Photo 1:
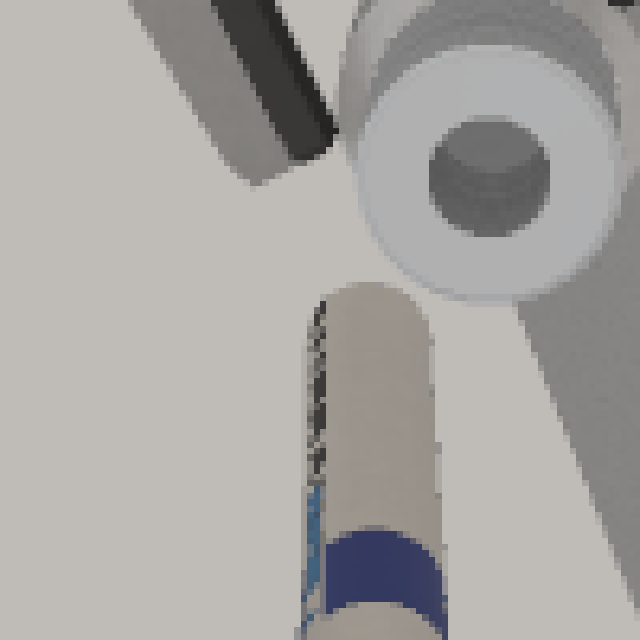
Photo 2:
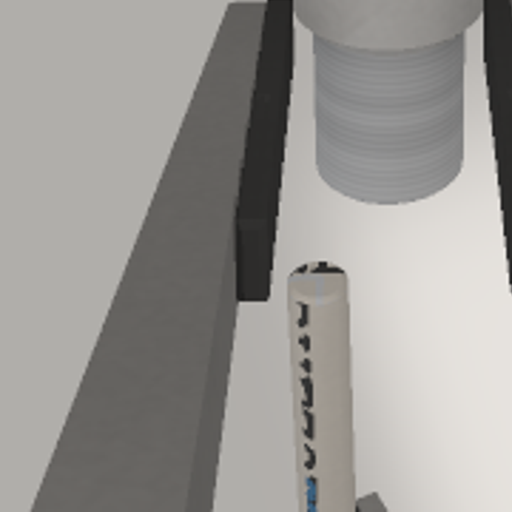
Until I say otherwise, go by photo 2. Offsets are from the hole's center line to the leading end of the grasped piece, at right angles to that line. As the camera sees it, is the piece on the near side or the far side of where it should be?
the far side

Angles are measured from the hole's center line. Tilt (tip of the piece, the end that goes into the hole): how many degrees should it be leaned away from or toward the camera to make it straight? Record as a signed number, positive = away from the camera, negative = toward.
5°

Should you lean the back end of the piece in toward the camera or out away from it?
toward

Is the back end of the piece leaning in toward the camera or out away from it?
away

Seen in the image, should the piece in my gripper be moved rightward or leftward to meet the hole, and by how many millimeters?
Rightward, 5.8 mm
